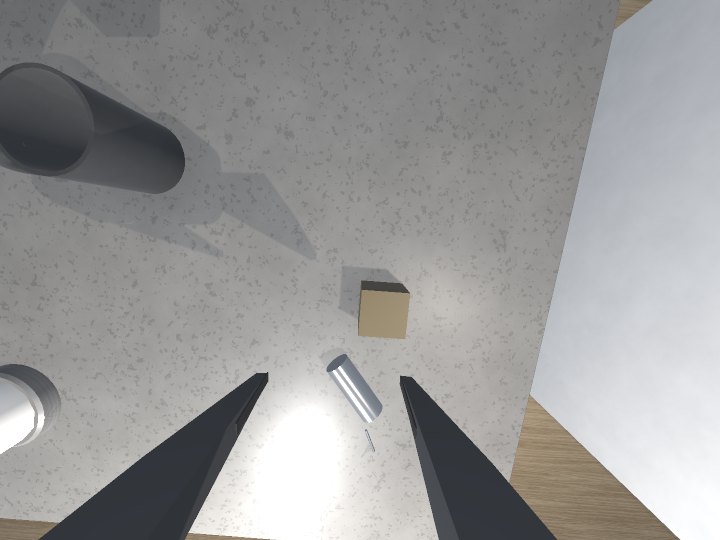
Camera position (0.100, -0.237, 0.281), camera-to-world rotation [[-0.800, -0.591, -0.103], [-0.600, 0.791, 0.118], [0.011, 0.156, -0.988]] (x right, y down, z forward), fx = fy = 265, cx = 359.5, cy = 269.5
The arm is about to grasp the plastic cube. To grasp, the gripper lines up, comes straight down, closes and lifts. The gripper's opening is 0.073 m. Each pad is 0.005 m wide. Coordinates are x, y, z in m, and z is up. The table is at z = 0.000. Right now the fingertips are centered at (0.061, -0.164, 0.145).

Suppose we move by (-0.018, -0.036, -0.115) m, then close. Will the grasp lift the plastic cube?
Yes.

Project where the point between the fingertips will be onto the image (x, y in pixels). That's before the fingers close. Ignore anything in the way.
(381, 294)

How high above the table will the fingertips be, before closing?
0.030 m

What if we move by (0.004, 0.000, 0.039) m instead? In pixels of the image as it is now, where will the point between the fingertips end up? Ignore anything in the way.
(318, 427)

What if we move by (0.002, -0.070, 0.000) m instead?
(410, 276)

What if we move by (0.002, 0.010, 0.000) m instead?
(321, 389)

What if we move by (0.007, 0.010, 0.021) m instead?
(306, 409)

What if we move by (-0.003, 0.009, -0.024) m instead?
(332, 371)

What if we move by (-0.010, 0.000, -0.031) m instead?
(349, 360)

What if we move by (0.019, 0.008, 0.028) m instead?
(283, 401)

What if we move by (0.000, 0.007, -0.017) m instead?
(330, 370)
